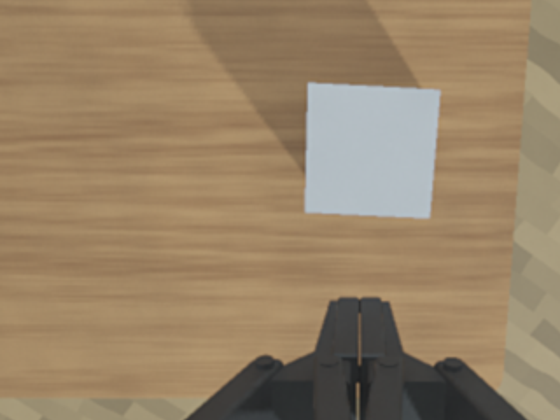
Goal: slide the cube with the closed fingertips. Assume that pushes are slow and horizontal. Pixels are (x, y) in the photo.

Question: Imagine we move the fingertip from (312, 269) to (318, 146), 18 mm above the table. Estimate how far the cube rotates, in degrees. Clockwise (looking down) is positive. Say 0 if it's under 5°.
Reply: 37
